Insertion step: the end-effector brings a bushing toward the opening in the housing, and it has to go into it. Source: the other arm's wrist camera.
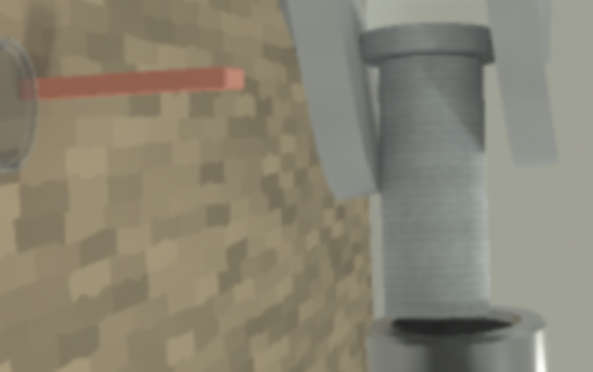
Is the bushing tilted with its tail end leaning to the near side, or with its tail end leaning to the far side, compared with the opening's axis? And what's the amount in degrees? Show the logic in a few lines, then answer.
If it were straight, the bushing would be seen about 79° from end-on
It's seen about 86° from end-on
Its tail end leans 86 - 79 = 7° to the far side, so its tip points to the near side
Answer: 7° to the far side

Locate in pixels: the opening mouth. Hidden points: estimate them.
x=456, y=321

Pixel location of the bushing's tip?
x=437, y=313

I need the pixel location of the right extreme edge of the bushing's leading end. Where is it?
x=490, y=311

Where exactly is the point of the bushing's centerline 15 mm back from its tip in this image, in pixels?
x=432, y=126

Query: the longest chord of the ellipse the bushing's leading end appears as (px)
105

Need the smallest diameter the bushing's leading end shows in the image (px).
7

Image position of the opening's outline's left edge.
x=398, y=324

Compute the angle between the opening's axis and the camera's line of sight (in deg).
79

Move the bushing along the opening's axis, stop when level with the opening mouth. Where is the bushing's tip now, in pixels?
x=438, y=321

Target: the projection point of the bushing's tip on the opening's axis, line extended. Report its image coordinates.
x=455, y=313
